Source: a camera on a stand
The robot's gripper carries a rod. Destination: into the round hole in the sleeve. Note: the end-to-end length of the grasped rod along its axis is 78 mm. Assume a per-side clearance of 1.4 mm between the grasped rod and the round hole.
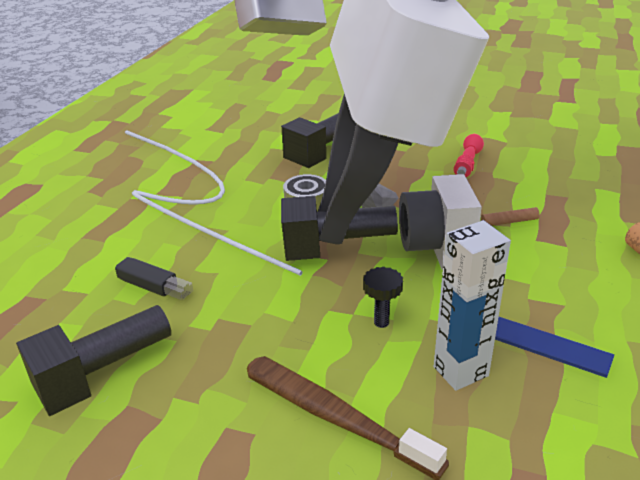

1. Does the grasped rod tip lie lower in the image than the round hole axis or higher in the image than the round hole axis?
Higher
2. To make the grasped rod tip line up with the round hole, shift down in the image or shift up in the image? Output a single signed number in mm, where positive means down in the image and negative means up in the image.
1.7
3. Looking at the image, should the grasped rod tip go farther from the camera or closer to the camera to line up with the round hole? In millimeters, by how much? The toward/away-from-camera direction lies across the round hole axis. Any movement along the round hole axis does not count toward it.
Unclear from this view: somewhere between 5.0 mm closer and 11.0 mm farther. I'd look again from closer, or from another side.
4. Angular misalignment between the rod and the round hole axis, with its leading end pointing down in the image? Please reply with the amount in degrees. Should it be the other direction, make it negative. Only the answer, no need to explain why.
-1
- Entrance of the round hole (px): [404, 221]
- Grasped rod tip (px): [395, 220]
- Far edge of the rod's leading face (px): [394, 220]
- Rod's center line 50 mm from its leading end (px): [323, 225]
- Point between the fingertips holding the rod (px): [327, 232]
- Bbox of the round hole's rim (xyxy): [401, 205, 407, 238]
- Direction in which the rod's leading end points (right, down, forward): [1.00, -0.08, 0.01]
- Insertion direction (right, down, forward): [1.00, -0.07, 0.06]
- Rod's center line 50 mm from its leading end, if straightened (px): [323, 224]
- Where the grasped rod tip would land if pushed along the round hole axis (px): [403, 219]
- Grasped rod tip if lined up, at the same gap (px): [396, 222]
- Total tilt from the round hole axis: 3°
